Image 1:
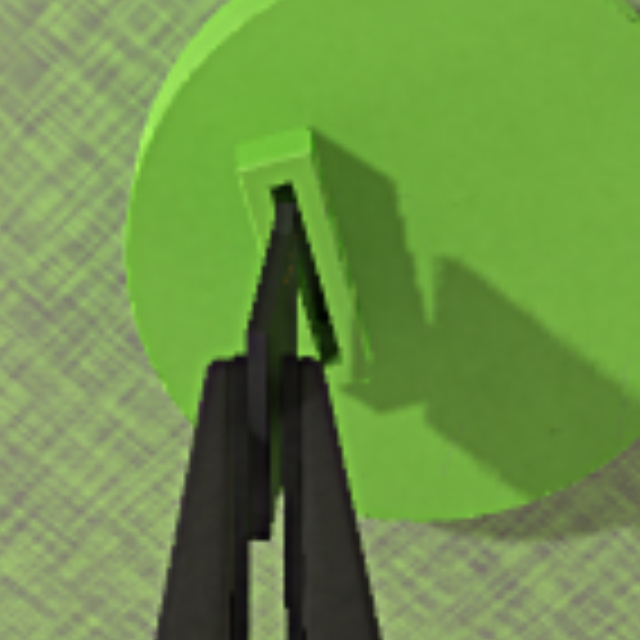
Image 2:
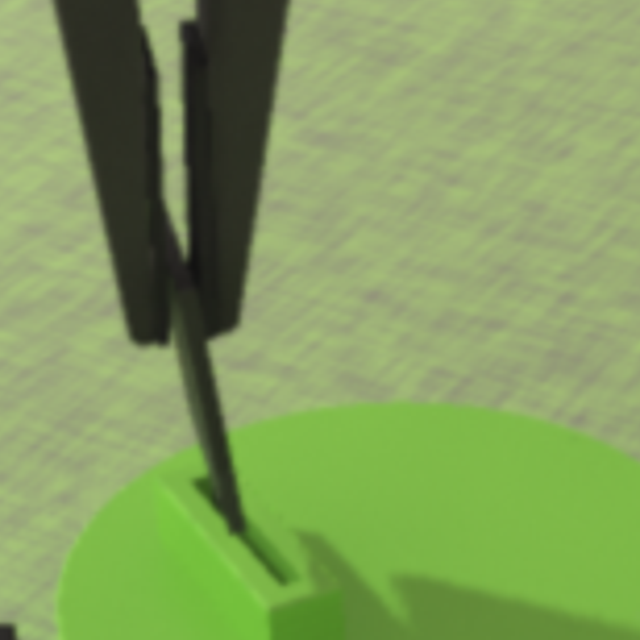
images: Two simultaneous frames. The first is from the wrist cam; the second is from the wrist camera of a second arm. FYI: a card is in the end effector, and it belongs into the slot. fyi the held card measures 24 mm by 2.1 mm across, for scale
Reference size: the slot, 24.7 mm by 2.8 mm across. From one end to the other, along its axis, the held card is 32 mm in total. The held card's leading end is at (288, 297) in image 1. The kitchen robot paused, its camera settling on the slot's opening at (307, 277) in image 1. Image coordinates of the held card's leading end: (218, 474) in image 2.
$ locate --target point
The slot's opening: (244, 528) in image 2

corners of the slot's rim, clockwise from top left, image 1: (268, 187), (292, 181), (343, 363), (321, 369)
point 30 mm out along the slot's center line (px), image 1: (315, 395)
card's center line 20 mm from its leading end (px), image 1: (271, 381)
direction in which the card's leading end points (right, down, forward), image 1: [0.11, -0.48, 0.87]
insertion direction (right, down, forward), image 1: [0.00, -0.45, 0.89]
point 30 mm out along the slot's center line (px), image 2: (226, 300)
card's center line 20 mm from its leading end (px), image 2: (186, 327)
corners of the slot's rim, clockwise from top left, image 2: (188, 480), (210, 474), (303, 579), (281, 586)
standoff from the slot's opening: 7.4 mm
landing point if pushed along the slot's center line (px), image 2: (223, 527)
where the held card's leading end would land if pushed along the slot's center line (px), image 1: (287, 271)

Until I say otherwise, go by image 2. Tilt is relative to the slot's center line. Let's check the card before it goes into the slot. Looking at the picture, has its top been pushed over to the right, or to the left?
Left

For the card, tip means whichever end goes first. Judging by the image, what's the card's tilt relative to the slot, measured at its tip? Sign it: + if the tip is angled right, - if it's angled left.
6°

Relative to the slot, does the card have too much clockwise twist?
Yes.

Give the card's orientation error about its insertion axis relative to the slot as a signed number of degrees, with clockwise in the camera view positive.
15°

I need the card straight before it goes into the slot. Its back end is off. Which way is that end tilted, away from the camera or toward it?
Toward the camera.

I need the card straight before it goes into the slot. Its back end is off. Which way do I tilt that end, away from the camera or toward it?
Away from the camera.

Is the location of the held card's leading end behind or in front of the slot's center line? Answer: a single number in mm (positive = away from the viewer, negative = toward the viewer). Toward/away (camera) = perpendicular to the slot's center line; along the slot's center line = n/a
0.5

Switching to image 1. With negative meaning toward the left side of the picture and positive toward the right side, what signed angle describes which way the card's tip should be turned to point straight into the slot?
-6°

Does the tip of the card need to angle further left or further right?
Further left
